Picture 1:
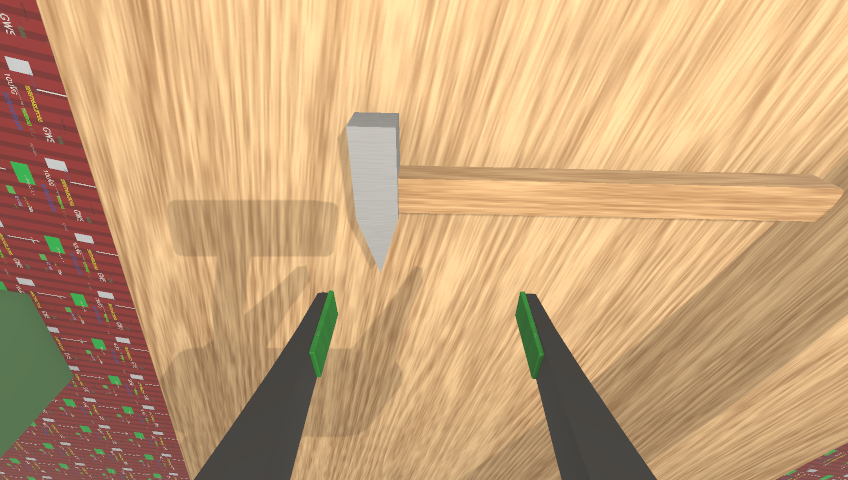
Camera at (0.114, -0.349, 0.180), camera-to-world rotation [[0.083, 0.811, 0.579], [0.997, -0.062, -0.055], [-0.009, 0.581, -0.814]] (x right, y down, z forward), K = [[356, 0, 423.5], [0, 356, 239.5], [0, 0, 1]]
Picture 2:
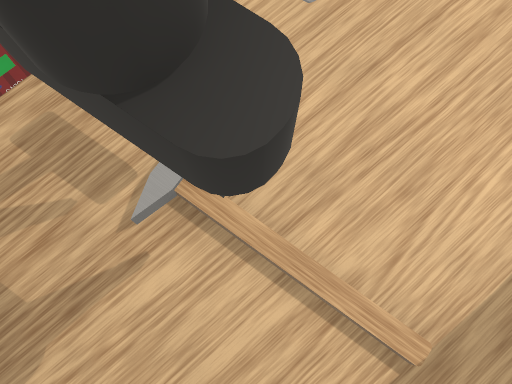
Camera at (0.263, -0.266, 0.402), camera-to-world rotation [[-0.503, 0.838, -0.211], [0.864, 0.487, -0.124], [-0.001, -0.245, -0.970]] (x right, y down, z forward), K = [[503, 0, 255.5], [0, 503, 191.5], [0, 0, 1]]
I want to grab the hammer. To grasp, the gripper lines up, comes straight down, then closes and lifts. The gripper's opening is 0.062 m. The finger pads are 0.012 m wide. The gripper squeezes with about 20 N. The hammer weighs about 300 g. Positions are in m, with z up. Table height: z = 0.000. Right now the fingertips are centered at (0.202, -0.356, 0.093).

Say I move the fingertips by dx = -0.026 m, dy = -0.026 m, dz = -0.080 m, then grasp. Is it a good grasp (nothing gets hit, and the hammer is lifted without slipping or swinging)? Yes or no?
Yes
